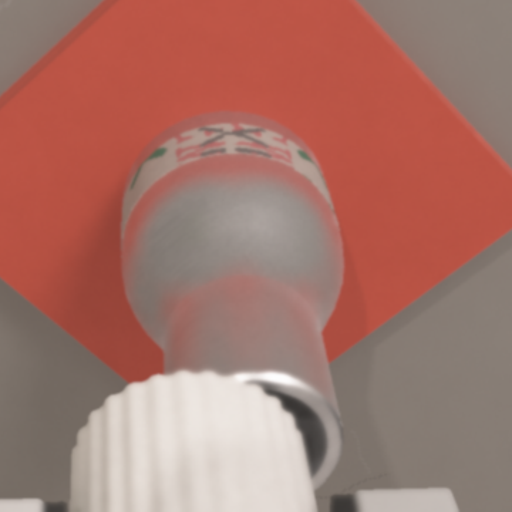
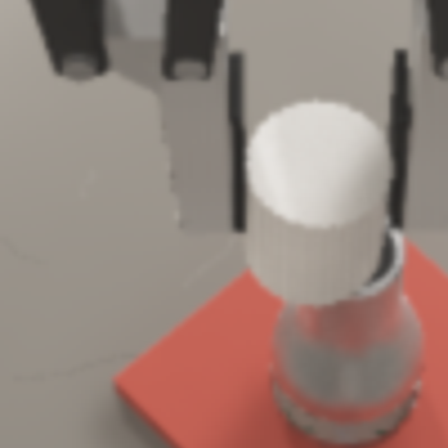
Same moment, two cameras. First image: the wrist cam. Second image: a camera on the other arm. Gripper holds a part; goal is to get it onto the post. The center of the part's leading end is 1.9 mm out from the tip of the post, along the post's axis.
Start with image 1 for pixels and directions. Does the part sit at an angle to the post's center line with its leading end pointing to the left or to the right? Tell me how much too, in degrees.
Left, 2°
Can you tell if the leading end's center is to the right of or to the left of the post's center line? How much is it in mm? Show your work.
Leading end at (187, 462), post at (255, 447)
Gap along the axis ≈ 1.9 mm
Pushed straight on, it lands at (187, 449)
Its miss has a component of 68.0 px to the left
Scale that way ≈ 10.15 px/mm
Offset = 68.0 / 10.15 = 6.7 mm
Final answer: Left, 6.7 mm
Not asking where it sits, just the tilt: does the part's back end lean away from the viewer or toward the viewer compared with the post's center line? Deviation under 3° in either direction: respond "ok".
ok
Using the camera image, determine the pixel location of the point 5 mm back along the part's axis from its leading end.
(191, 500)
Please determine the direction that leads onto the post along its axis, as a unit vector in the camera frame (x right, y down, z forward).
[-0.02, -0.47, 0.88]
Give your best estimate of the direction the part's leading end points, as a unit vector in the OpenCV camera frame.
[-0.05, -0.49, 0.87]
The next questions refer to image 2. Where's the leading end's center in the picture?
(312, 245)
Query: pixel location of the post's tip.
(353, 250)
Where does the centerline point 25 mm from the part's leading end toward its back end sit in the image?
(319, 166)
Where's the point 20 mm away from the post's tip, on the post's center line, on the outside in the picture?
(356, 185)
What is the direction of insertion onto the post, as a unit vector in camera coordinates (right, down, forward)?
[-0.03, 0.54, 0.84]
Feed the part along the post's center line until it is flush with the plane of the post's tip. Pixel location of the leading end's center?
(312, 251)
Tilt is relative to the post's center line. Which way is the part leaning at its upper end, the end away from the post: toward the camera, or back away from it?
Toward the camera
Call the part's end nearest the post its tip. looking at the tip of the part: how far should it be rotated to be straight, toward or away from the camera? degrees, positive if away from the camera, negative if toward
-2°
